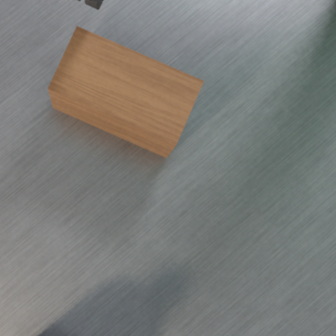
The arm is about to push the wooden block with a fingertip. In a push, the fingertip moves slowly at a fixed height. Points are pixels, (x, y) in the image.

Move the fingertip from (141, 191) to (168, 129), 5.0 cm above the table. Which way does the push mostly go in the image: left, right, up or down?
up

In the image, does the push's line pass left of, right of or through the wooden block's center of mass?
Right of it

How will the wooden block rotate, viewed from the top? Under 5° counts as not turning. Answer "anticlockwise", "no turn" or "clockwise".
anticlockwise
